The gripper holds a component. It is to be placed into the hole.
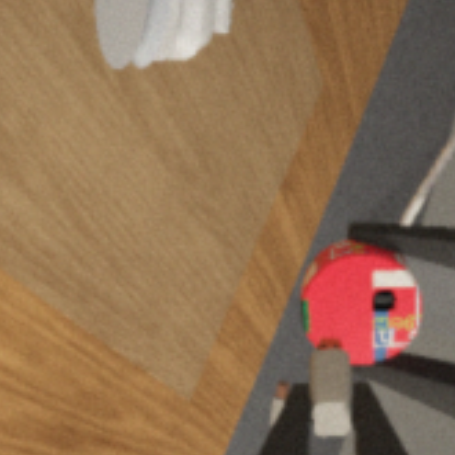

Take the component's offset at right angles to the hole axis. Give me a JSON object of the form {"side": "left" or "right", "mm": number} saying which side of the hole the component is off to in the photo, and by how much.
{"side": "left", "mm": 18.9}
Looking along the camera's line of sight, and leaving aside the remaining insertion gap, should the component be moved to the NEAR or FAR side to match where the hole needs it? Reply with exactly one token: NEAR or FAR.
NEAR
